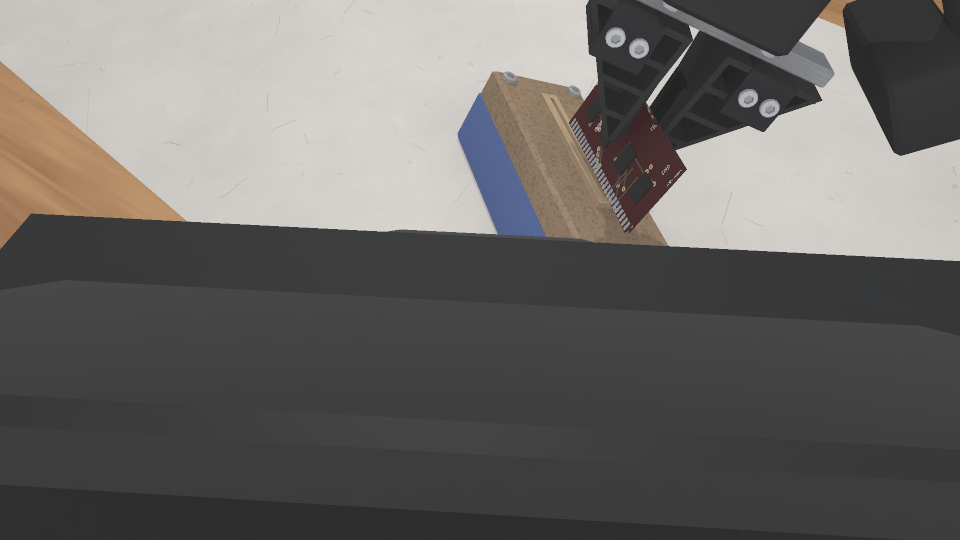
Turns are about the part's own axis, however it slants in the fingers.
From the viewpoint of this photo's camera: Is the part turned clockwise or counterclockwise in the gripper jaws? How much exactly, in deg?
23° counterclockwise
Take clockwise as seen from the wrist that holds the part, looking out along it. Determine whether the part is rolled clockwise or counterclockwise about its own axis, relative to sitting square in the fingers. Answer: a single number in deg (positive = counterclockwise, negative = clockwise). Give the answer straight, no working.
23
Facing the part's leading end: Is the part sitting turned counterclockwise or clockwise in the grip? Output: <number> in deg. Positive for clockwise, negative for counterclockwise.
23
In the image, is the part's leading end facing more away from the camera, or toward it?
away
